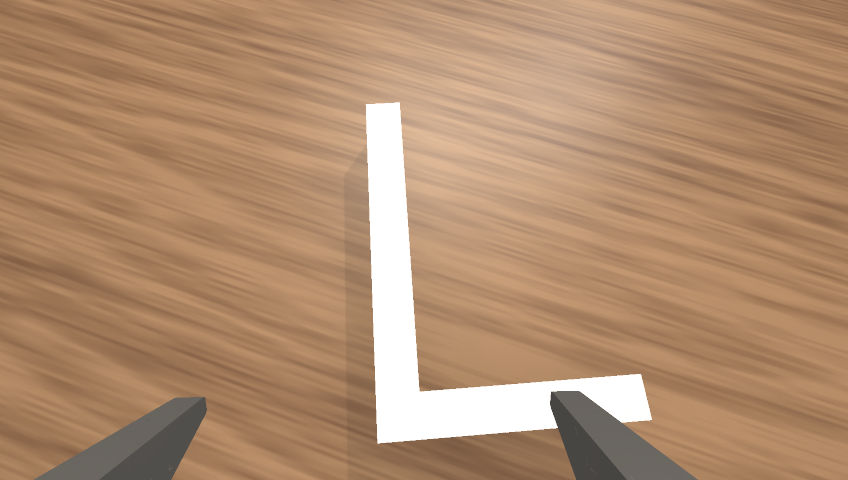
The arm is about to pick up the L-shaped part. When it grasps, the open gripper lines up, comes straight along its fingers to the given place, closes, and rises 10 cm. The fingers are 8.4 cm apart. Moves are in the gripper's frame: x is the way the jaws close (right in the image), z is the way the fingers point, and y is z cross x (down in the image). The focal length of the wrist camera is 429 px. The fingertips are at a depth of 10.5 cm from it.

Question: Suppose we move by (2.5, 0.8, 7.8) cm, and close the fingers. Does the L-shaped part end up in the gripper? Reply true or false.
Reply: true
